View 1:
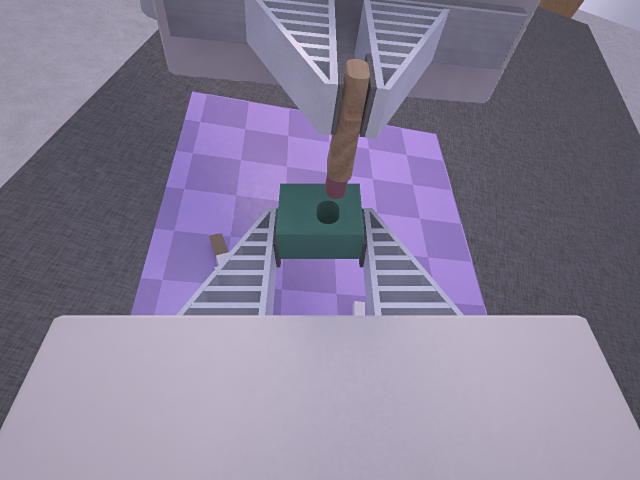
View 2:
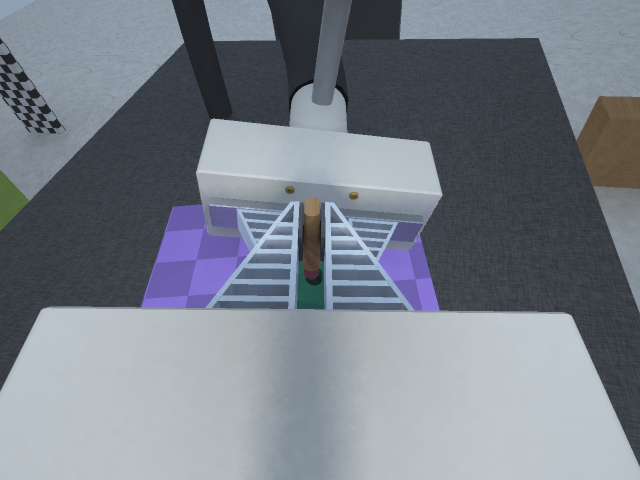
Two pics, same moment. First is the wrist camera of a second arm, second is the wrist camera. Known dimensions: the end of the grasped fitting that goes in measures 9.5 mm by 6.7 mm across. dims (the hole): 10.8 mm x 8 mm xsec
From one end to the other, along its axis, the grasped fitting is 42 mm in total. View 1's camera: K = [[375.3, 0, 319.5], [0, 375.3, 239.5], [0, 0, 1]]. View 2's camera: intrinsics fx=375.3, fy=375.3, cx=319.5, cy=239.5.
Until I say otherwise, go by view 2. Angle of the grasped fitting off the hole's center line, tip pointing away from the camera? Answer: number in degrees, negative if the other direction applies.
+1
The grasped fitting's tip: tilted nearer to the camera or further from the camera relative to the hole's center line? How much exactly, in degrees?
1° further
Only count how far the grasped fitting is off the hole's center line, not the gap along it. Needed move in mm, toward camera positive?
-3.3 mm
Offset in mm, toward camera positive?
3.3 mm
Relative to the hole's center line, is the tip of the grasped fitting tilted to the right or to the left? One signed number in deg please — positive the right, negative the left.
+6
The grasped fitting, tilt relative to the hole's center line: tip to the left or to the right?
Right
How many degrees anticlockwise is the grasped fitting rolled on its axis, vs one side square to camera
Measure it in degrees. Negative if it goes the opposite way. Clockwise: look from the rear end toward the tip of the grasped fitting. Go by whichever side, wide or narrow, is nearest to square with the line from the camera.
0
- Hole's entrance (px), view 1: (328, 212)
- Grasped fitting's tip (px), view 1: (335, 189)
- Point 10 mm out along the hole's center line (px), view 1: (328, 192)
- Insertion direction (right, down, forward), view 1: [0.00, 0.59, 0.81]
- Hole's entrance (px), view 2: (314, 275)
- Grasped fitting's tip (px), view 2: (311, 270)
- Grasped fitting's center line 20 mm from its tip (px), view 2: (311, 244)
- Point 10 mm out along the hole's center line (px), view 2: (316, 263)
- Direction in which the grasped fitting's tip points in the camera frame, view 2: [-0.03, 0.61, 0.79]
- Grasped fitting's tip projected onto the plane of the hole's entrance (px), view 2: (309, 280)
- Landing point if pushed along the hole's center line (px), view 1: (334, 205)
